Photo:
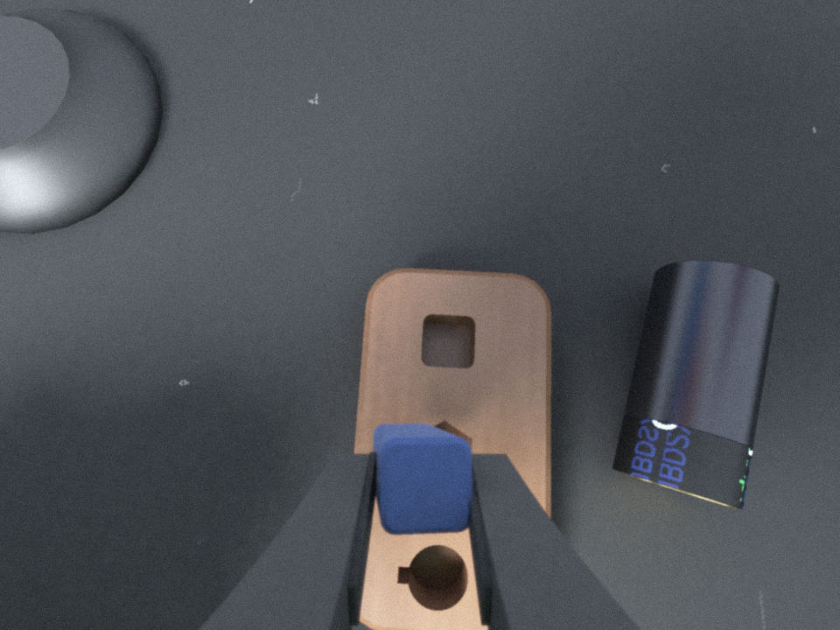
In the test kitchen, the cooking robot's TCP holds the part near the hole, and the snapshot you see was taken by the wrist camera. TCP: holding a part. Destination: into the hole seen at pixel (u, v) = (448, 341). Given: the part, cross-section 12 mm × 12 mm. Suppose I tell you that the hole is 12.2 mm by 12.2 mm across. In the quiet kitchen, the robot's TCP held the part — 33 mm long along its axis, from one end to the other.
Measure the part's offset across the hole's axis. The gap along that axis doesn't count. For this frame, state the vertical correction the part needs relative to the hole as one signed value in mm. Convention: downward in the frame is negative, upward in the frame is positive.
+24.3 mm
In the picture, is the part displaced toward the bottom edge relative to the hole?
Yes
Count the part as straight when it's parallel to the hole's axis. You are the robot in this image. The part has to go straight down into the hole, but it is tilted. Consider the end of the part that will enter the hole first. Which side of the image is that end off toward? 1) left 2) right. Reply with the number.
1
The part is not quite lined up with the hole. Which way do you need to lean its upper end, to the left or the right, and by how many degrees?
To the left, 7°
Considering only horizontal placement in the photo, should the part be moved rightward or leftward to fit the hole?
It should be moved rightward.
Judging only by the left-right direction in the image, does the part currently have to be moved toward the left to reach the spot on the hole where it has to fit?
No
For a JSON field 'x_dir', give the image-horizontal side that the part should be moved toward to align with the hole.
right
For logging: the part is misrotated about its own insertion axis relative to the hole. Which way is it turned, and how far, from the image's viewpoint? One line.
counterclockwise 3 degrees
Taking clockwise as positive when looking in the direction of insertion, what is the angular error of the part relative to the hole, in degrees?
-3°
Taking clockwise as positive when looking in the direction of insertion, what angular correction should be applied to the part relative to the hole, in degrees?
3°
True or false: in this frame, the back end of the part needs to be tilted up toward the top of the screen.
True
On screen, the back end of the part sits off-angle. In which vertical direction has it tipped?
Down
